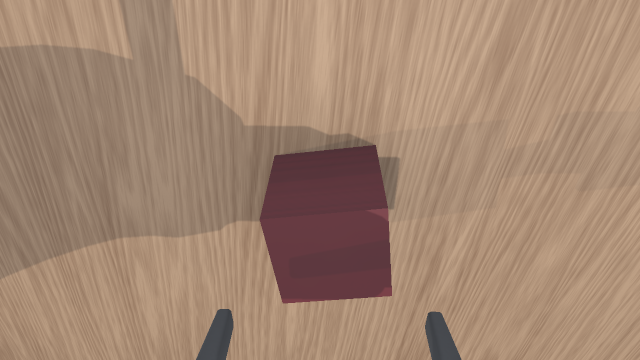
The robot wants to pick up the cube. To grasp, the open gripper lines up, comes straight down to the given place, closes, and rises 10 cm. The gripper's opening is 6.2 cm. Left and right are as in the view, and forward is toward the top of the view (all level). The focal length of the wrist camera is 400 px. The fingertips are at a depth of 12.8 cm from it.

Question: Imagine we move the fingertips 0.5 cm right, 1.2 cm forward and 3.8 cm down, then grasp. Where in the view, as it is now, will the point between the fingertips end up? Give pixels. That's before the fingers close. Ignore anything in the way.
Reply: (342, 213)

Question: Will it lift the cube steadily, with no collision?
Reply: Yes

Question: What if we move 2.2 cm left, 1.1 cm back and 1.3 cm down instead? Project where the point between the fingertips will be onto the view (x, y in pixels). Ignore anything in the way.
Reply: (269, 306)

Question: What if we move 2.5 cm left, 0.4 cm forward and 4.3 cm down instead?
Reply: (267, 220)

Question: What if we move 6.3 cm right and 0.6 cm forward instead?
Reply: (533, 310)
